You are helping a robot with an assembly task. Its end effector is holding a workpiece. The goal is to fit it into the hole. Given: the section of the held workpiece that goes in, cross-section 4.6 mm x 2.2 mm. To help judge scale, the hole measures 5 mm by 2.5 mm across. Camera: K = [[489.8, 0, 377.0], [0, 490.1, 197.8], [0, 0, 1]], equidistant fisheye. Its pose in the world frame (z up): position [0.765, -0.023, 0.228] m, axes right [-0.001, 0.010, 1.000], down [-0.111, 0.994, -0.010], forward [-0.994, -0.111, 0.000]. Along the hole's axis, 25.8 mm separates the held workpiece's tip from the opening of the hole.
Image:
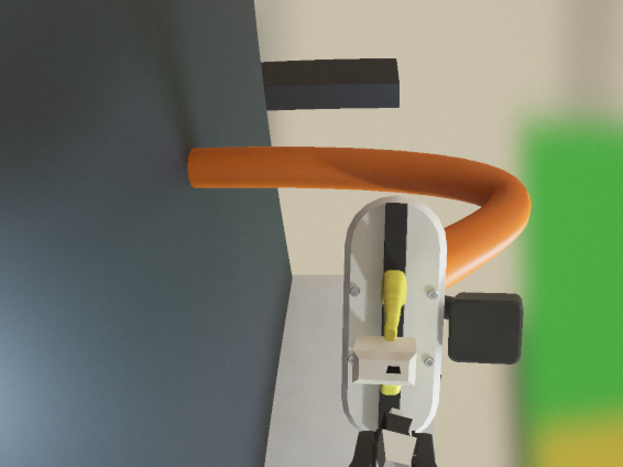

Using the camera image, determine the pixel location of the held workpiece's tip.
[396, 412]
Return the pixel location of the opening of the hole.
[393, 369]
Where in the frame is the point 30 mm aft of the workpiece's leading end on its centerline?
[395, 454]
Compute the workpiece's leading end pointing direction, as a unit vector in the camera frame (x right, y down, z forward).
[0.04, 0.06, 1.00]
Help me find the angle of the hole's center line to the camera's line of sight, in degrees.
18 degrees
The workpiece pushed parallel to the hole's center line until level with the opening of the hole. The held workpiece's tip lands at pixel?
[397, 383]
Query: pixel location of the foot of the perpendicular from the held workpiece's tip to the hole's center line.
[391, 396]
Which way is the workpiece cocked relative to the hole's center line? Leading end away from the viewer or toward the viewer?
away
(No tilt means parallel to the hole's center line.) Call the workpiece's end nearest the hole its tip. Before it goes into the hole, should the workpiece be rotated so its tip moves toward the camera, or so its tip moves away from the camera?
It should be rotated so its tip moves toward the camera.
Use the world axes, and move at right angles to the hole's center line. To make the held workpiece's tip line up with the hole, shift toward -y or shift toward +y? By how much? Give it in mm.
-y, 5.4 mm
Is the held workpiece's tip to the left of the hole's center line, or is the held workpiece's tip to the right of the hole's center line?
right
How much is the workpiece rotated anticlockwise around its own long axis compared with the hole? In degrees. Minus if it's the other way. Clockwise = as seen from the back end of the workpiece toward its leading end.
-14
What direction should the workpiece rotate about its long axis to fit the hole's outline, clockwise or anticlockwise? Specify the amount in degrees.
anticlockwise, 14 degrees
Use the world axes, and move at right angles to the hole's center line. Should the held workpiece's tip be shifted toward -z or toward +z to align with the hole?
-z
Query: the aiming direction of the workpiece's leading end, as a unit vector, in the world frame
[-1.00, -0.05, 0.04]
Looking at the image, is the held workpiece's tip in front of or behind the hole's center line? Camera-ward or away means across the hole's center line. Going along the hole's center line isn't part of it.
behind
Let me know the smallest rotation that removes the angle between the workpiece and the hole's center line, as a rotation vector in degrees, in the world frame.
[0, 1, 2]
